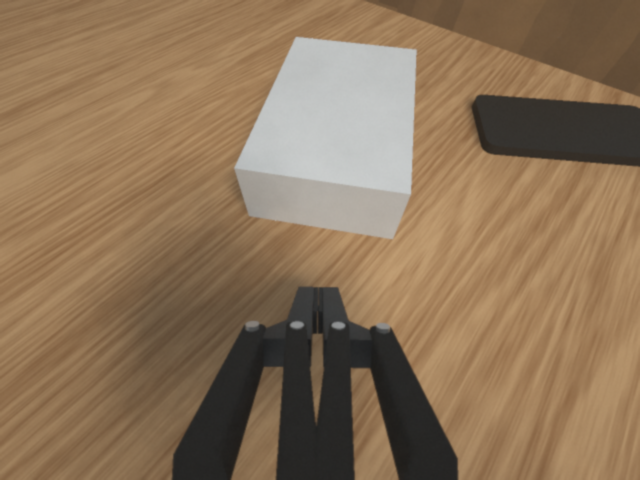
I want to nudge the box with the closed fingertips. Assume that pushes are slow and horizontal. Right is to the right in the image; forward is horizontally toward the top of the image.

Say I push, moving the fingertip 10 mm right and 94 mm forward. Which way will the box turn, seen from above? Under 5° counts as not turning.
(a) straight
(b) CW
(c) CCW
a

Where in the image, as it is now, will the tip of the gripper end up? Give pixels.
(334, 160)

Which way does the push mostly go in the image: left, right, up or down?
up

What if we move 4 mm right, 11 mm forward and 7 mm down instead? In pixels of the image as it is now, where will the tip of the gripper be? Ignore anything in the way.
(326, 282)

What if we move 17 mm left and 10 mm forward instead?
(285, 278)

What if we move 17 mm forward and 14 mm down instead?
(317, 276)

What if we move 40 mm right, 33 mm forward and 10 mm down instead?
(387, 249)

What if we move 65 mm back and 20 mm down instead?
(317, 456)

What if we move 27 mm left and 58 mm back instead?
(246, 438)

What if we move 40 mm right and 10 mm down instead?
(394, 304)

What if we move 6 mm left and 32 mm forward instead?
(306, 240)
